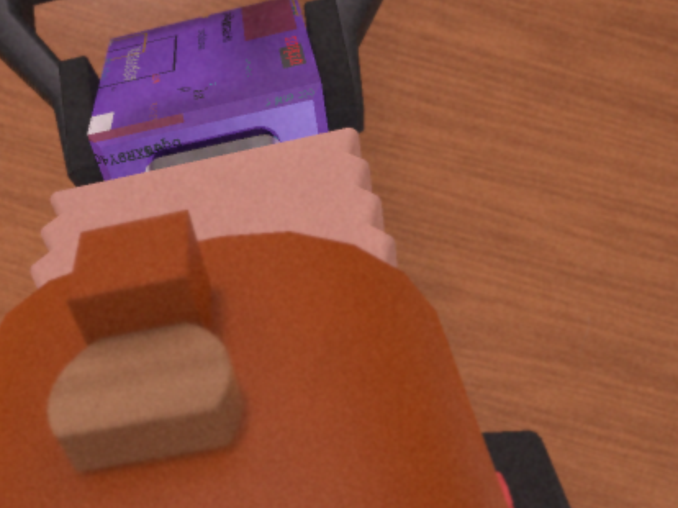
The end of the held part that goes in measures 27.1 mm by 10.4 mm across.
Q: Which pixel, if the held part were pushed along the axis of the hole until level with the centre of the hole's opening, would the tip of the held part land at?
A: (214, 120)
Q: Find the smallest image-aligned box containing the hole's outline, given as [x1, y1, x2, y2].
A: [151, 130, 279, 197]
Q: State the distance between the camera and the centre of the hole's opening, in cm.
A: 17.7 cm
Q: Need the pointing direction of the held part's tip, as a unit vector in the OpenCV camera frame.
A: [-0.04, -0.68, 0.74]
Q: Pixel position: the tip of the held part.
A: (215, 169)
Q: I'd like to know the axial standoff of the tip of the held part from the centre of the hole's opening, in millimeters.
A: 22
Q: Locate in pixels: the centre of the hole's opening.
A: (215, 165)
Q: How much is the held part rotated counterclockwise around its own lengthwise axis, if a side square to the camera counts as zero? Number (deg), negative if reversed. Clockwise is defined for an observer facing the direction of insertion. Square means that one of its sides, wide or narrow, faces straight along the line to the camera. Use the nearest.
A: 12
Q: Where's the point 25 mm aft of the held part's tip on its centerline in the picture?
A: (218, 240)
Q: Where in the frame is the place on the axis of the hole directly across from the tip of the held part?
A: (217, 215)
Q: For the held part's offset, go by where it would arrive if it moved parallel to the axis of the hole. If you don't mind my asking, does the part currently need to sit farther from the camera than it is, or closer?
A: farther
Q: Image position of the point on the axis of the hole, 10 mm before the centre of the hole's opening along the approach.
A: (216, 187)
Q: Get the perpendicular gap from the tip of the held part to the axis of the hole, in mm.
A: 11
